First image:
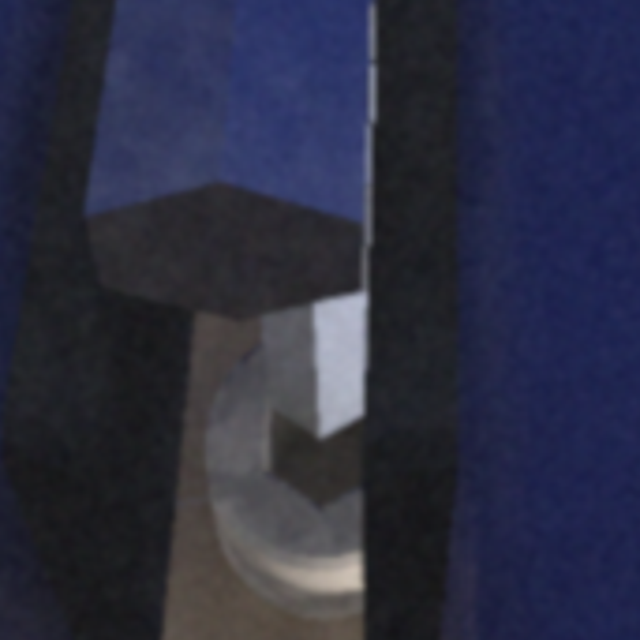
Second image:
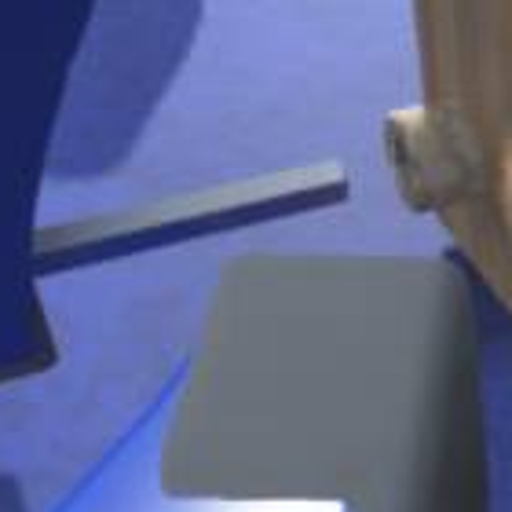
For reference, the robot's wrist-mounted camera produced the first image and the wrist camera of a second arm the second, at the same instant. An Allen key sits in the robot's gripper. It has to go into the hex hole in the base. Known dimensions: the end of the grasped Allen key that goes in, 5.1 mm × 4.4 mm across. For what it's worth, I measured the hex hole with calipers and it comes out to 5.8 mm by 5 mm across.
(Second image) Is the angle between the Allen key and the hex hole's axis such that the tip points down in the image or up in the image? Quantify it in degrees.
0°
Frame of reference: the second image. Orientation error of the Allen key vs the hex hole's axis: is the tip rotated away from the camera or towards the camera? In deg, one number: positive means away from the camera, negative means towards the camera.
0
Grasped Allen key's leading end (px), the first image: (323, 378)
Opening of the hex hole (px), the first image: (324, 436)
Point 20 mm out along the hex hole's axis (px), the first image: (315, 233)
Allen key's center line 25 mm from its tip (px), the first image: (311, 73)
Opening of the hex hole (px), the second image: (401, 164)
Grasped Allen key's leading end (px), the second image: (343, 179)
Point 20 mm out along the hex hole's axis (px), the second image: (209, 211)
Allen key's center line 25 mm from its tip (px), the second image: (91, 240)
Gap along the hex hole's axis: 0.63 cm
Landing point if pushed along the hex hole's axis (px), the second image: (401, 165)
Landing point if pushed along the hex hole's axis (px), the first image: (325, 434)
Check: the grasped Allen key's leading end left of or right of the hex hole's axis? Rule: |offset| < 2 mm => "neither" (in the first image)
neither
